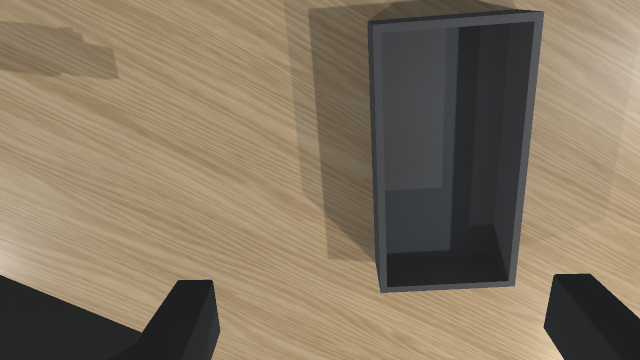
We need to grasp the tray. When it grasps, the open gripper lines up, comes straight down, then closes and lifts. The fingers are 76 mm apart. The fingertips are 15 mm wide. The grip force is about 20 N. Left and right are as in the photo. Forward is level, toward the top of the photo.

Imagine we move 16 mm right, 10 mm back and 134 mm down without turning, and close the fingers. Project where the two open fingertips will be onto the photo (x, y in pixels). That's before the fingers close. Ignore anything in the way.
[309, 157] and [457, 153]

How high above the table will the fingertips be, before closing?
40 mm

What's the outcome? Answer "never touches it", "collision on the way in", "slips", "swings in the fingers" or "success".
never touches it
